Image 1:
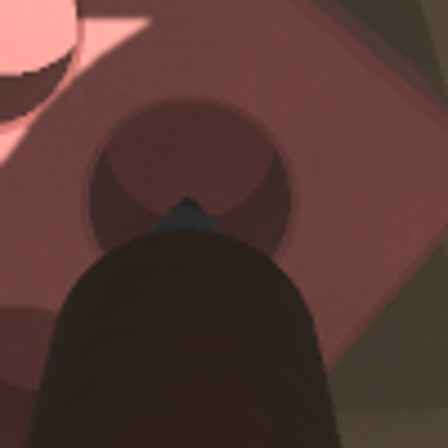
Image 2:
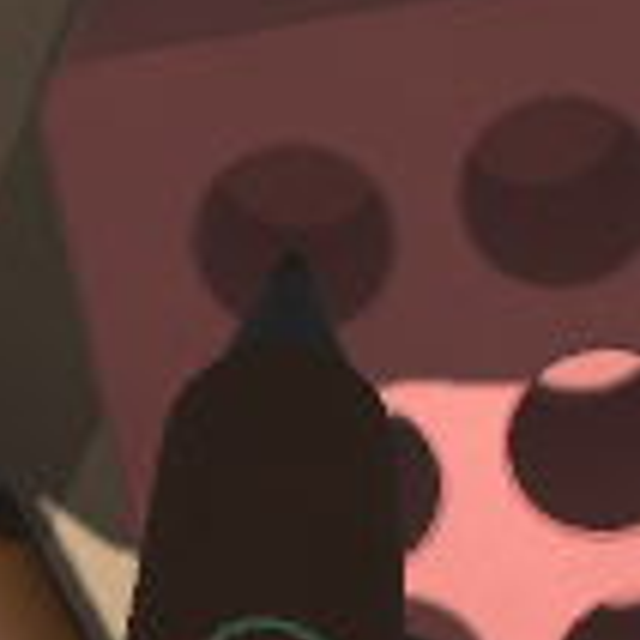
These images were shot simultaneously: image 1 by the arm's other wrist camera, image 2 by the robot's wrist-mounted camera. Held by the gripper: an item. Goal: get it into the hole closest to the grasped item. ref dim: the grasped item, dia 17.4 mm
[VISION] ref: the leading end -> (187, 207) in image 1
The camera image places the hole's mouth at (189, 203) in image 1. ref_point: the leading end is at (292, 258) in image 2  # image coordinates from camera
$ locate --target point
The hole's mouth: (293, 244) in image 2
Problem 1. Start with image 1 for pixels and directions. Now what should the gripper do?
It's lined up and straight, so push it straight in.
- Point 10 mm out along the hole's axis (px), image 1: (189, 231)
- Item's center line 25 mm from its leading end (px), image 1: (186, 289)
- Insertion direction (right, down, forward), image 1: [-0.02, -0.15, 0.99]
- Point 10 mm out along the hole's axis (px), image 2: (291, 284)
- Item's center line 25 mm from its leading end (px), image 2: (285, 369)
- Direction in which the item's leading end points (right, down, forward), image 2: [0.00, -0.22, 0.98]
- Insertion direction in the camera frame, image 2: [0.00, -0.22, 0.98]
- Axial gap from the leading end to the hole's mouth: 2.7 mm
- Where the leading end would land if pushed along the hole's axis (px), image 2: (293, 248)
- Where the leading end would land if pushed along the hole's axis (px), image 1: (187, 200)
